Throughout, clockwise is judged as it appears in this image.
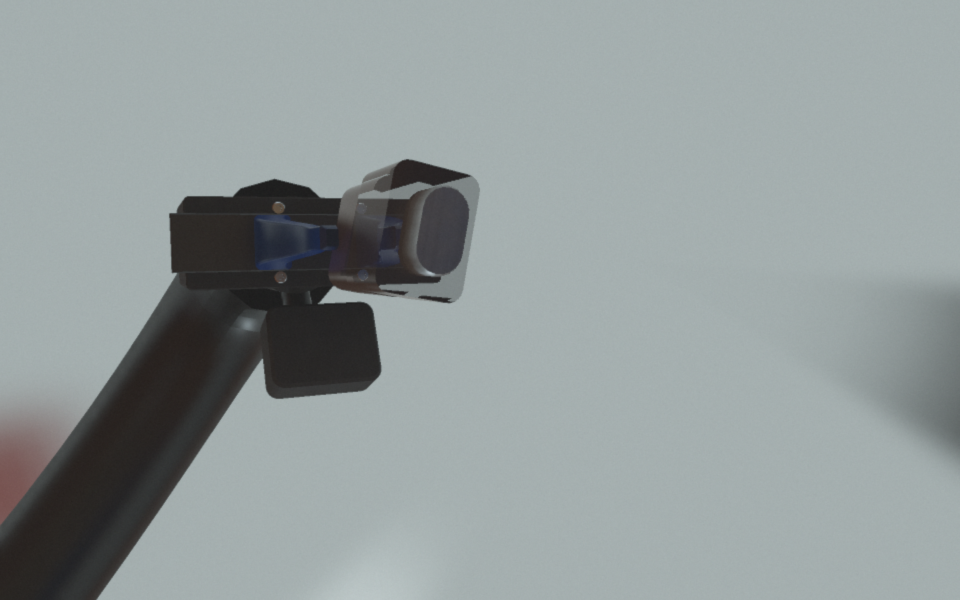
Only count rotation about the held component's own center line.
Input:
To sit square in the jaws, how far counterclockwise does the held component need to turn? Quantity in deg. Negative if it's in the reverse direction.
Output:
12
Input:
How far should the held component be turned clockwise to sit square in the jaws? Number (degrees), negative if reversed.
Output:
-12
